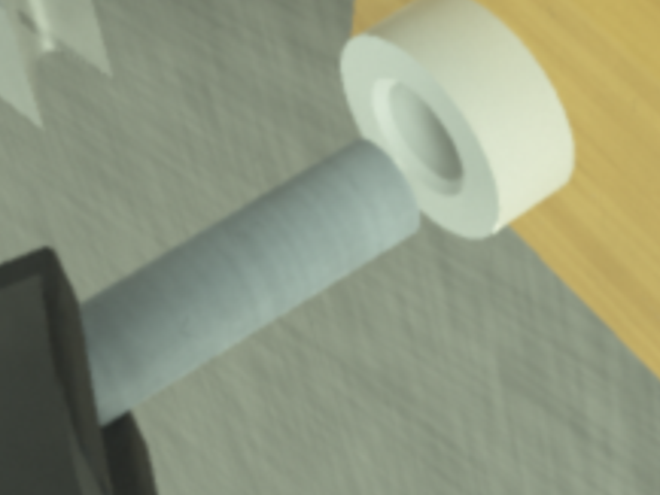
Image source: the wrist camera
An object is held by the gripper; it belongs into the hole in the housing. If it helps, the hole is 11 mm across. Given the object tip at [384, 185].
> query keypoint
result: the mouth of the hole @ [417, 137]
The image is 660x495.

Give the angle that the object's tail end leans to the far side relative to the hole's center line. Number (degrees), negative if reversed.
-1.0

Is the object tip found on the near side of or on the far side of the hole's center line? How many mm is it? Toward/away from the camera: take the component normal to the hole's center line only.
5.7 mm to the near side

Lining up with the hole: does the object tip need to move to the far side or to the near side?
Far side

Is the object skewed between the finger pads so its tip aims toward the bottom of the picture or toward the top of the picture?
Down

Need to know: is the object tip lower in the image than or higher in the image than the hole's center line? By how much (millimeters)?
2.1 mm lower

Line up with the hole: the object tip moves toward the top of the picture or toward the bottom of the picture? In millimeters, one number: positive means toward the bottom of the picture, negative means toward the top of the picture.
-2.1

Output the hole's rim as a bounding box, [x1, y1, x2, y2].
[379, 88, 456, 186]

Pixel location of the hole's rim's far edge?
[398, 150]

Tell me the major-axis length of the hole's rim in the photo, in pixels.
116

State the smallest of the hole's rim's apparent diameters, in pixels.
47

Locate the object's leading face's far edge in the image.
[366, 196]

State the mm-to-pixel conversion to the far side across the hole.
4.2

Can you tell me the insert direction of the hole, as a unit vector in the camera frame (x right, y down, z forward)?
[0.84, -0.49, 0.25]

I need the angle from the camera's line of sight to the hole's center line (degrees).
66.2

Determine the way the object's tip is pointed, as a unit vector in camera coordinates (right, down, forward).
[0.85, -0.46, 0.26]

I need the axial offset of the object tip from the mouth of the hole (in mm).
7.9

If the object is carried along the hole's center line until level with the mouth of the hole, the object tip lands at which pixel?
[450, 142]
